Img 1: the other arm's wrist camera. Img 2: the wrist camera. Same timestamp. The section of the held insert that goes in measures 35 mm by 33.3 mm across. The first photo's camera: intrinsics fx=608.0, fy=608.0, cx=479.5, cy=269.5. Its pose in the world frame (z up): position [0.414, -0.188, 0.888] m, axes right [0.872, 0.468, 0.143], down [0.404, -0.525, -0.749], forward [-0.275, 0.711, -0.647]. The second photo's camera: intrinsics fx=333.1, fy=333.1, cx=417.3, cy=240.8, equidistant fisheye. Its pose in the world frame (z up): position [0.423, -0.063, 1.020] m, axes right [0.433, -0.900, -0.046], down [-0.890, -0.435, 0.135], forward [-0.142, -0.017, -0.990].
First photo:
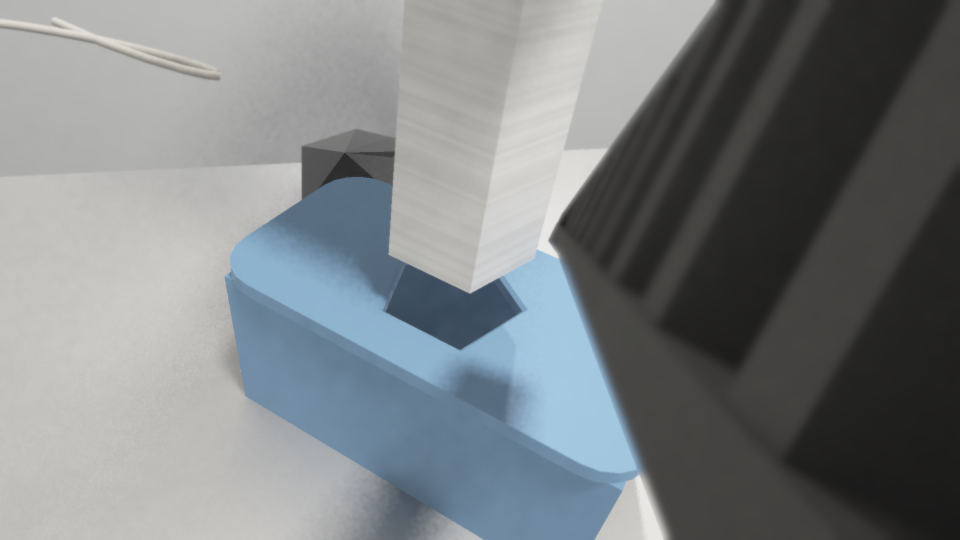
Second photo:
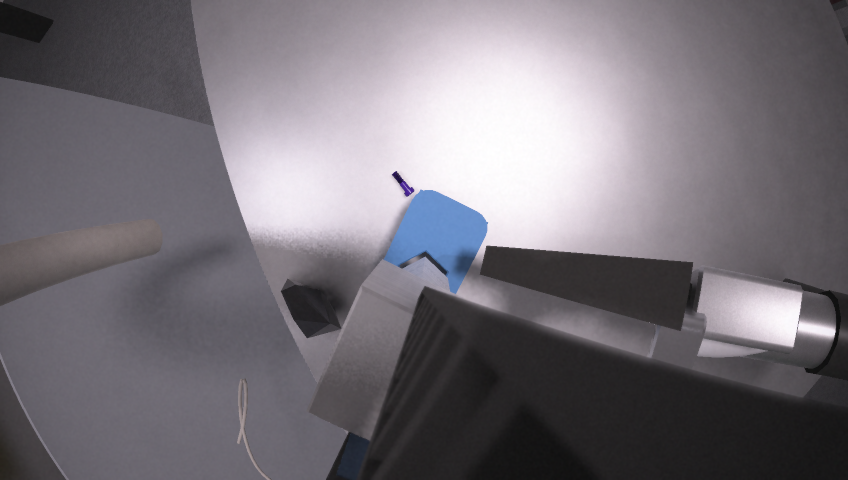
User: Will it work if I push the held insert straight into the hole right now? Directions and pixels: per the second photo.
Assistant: Yes. It's lined up and straight, so guide it straight in.
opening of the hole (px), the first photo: (452, 292)
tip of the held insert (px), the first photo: (460, 241)
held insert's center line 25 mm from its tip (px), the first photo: (474, 151)
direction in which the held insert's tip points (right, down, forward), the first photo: [-0.14, 0.75, 0.65]
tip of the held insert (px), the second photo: (421, 282)
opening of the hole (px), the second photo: (422, 276)
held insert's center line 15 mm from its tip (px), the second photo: (420, 288)
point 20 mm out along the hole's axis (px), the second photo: (421, 283)
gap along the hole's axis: 17 mm
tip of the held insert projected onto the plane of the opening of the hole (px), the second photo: (422, 276)
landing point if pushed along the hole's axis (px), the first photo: (452, 292)
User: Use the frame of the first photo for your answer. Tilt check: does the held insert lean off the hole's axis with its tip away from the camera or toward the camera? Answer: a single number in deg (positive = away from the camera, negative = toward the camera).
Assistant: 0
